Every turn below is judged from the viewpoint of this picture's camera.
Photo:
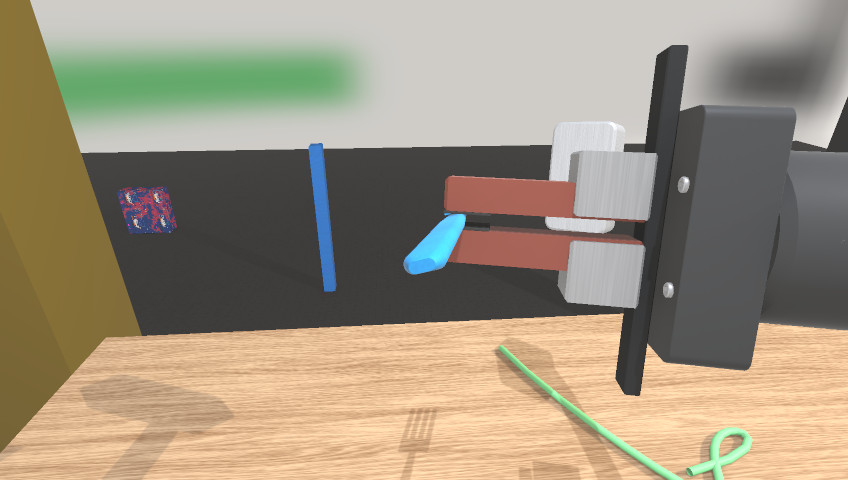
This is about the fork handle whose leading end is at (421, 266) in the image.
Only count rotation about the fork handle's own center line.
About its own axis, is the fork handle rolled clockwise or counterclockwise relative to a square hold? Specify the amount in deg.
Counterclockwise, 18 deg

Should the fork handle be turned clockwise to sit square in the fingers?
Yes
